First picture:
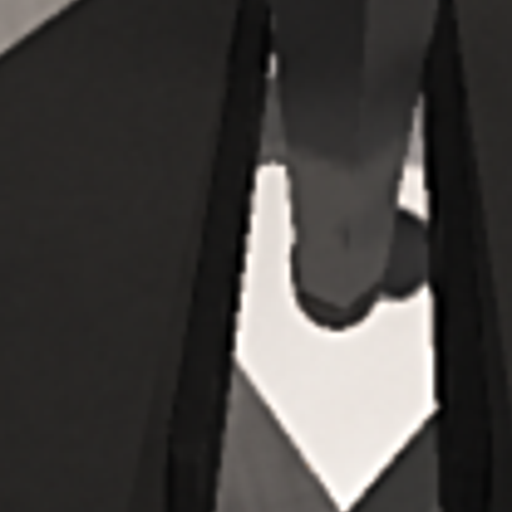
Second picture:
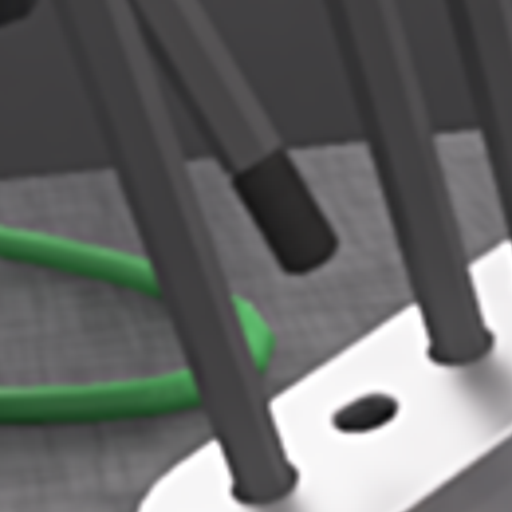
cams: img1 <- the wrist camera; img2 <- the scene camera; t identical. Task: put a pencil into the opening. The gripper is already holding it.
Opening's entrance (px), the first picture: x=389, y=252
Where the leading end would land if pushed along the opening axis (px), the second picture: x=364, y=412
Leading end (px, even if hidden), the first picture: x=336, y=283
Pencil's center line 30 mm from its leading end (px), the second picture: x=188, y=50
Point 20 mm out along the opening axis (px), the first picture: x=343, y=279

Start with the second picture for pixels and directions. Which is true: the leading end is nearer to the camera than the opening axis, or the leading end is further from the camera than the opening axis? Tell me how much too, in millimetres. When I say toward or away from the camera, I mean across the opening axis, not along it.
0.0 mm
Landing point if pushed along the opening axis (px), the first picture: x=389, y=252
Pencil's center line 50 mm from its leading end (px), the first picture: x=341, y=166
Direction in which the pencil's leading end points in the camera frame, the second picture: [0.53, 0.83, 0.16]

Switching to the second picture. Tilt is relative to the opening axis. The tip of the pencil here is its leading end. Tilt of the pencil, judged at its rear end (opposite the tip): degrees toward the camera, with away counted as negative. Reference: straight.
-16°
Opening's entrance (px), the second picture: x=364, y=412
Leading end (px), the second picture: x=315, y=263
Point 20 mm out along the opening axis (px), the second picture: x=321, y=281
